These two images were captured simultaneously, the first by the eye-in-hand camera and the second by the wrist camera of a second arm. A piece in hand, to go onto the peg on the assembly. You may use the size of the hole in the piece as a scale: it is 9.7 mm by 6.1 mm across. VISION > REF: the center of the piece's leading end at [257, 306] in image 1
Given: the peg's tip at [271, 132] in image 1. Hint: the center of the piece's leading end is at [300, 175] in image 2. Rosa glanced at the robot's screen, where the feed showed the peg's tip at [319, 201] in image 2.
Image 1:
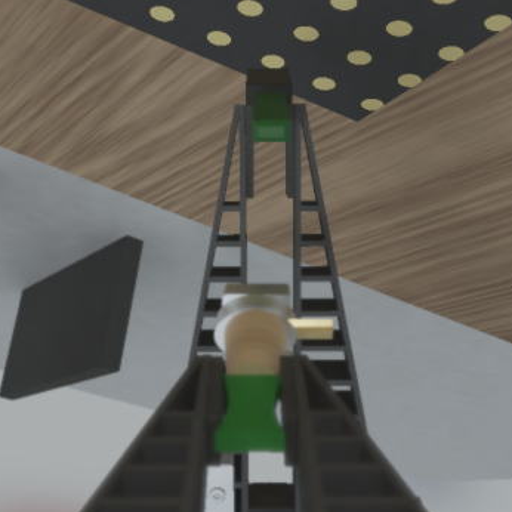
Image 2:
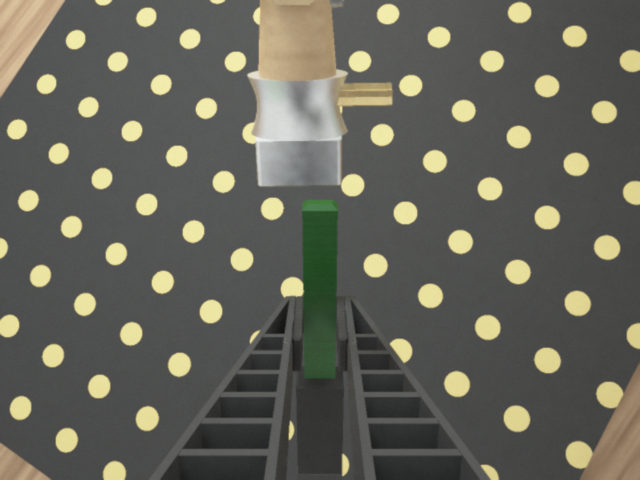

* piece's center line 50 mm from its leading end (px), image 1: [252, 398]
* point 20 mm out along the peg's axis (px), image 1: [272, 147]
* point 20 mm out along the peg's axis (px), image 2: [319, 124]
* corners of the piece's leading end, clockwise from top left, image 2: [262, 166], [339, 165], [341, 186], [257, 187]
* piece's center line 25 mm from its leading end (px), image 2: [296, 35]
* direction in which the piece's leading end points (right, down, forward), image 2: [0.01, 0.90, 0.44]
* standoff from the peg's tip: 21.2 mm
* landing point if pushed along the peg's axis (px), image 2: [302, 274]
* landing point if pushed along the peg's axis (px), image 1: [257, 277]
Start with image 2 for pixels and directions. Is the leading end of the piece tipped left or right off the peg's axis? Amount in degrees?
right, 1°
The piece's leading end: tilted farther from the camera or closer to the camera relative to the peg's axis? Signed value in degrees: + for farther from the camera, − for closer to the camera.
-1
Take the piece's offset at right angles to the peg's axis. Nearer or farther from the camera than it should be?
nearer
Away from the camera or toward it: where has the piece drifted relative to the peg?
Toward it
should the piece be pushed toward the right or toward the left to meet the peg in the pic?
toward the right
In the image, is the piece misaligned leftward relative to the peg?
Yes
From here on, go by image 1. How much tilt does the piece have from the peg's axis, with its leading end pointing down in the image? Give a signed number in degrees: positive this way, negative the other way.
1
